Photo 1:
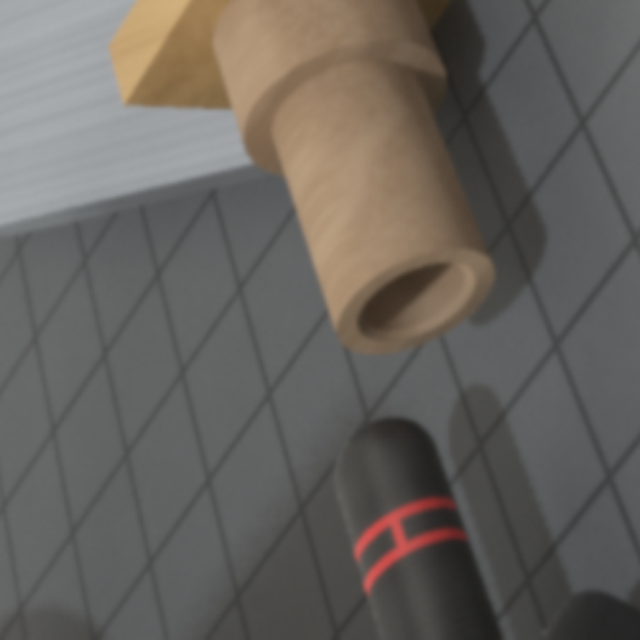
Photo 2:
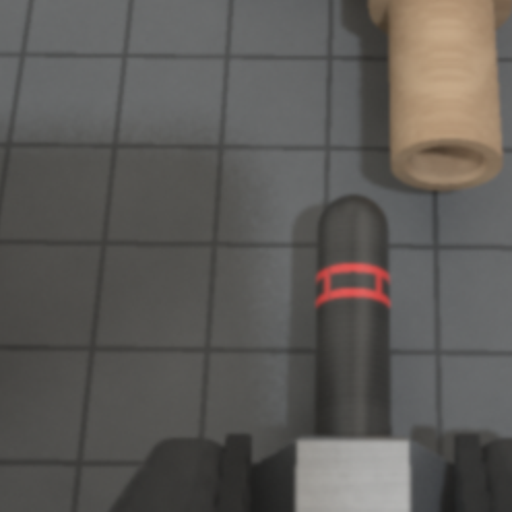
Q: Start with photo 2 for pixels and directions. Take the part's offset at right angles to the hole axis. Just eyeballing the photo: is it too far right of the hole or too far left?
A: It's too far left.
